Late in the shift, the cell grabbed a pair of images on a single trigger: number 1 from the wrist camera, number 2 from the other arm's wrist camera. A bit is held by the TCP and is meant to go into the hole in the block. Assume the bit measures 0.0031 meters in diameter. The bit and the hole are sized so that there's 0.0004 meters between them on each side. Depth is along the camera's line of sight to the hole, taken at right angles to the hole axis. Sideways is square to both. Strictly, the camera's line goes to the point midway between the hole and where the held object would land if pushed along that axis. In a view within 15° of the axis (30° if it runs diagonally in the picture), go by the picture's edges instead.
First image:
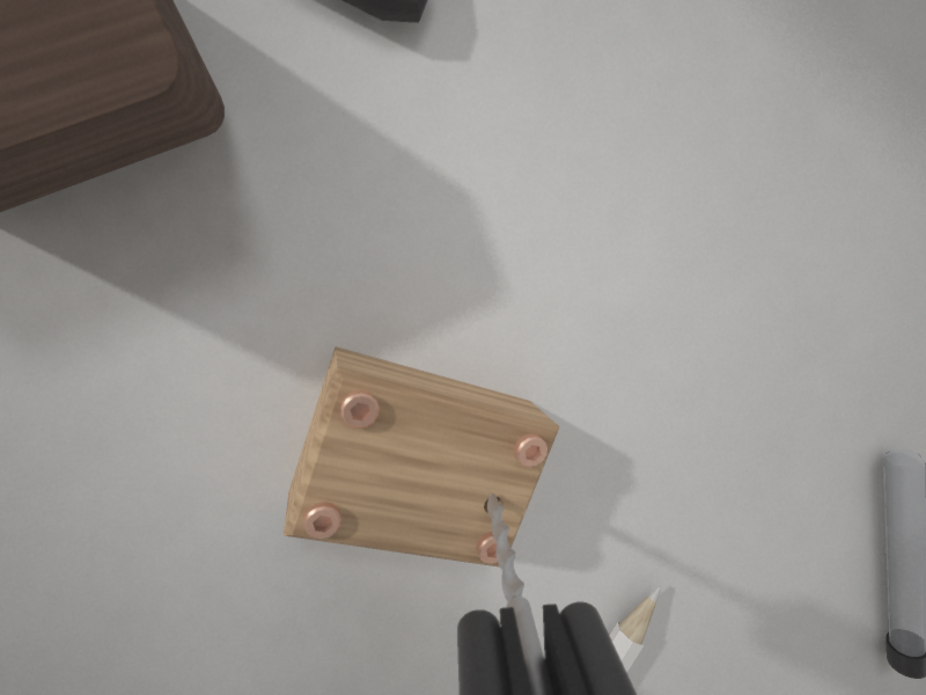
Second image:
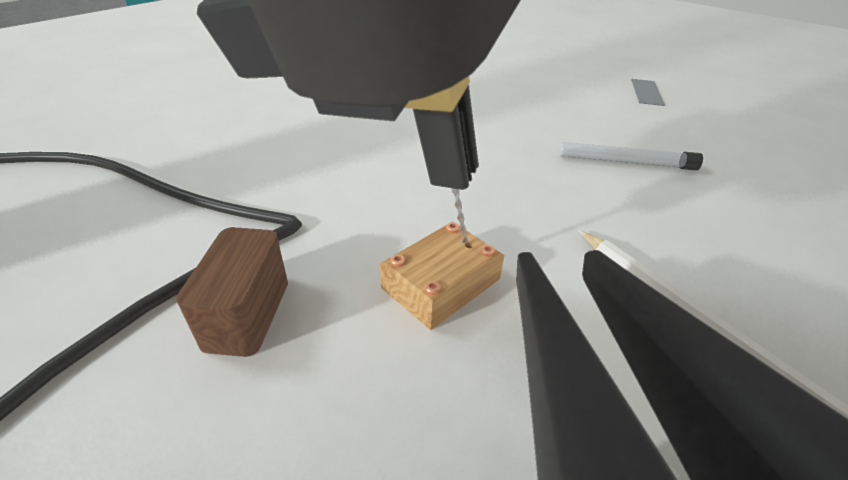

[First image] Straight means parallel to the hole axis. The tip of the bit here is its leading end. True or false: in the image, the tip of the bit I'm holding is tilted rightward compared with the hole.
True
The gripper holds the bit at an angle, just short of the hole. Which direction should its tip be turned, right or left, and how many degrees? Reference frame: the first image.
Left, 8 degrees
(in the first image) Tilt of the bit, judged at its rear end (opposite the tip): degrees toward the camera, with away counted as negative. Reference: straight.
13°
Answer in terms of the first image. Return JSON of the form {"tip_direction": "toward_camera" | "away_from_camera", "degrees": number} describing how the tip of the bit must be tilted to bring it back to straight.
{"tip_direction": "toward_camera", "degrees": 13}
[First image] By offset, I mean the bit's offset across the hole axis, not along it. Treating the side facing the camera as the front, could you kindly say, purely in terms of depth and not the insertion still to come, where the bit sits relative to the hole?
In front of it
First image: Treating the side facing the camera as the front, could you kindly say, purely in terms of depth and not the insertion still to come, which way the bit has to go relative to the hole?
Toward the back
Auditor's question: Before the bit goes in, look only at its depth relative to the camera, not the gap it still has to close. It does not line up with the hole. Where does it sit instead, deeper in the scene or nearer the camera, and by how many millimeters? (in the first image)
Nearer the camera, 2 mm
